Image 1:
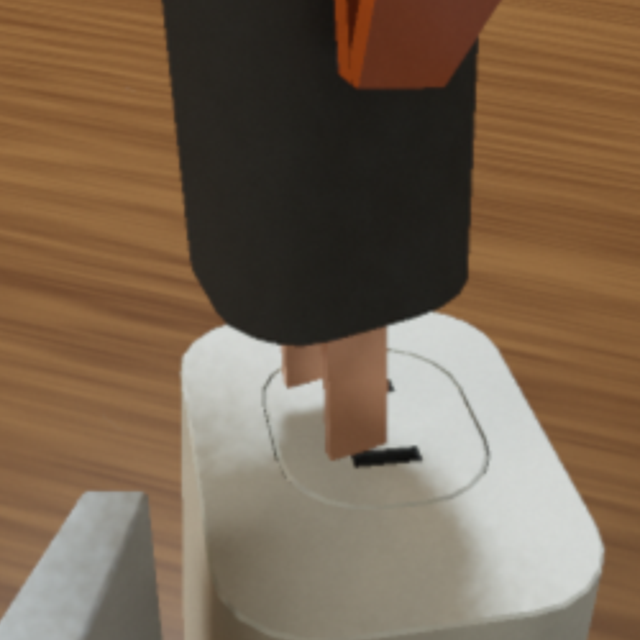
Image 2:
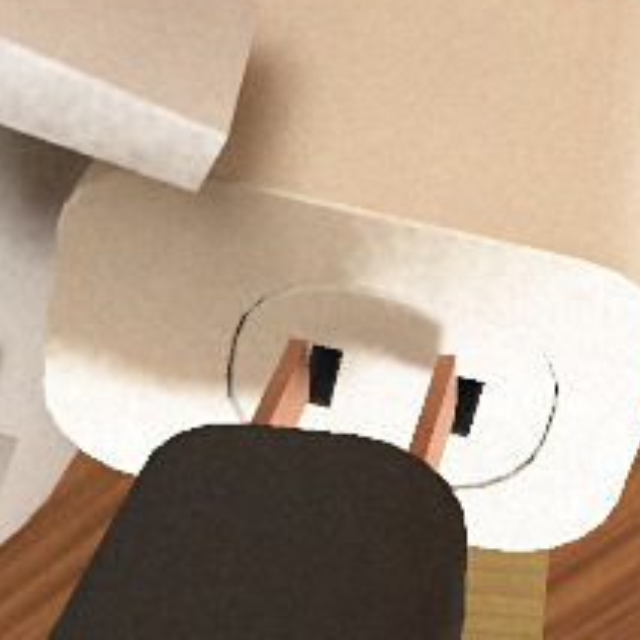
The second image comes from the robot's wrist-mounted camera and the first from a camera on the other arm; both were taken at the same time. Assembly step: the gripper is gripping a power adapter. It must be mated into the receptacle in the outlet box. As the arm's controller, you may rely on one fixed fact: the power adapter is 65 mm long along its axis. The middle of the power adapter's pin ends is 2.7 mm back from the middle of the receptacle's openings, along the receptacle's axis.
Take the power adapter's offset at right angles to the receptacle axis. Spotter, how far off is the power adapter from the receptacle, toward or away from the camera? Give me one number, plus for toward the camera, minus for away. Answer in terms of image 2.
+5 mm
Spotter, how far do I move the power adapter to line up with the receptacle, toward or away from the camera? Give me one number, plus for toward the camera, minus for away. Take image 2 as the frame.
-5 mm
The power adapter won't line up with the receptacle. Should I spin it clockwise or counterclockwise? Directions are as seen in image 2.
Spin it 11° clockwise.
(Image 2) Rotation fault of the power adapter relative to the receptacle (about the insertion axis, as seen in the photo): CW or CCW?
CCW
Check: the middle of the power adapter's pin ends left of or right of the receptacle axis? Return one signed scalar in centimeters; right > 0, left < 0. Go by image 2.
-0.2
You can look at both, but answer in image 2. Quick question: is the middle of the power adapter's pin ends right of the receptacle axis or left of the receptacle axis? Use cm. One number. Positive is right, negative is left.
-0.2
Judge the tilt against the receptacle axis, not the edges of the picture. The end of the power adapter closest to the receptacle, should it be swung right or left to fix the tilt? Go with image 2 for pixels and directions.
It should be swung left.
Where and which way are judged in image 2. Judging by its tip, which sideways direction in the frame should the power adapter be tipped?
Left
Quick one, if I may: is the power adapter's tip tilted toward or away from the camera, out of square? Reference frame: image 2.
Away
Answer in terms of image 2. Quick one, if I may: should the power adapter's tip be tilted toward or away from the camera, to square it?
Toward
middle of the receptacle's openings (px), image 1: (373, 420)
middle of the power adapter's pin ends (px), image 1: (333, 414)
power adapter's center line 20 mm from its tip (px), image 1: (328, 258)
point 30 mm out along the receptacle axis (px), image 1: (394, 175)
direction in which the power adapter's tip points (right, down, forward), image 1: [-0.02, 0.84, 0.53]
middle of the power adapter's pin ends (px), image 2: (374, 373)
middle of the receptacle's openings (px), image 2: (392, 392)
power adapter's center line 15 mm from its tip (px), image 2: (321, 511)
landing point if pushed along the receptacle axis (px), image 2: (382, 348)
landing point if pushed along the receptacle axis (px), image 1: (332, 434)
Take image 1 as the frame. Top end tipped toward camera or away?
toward
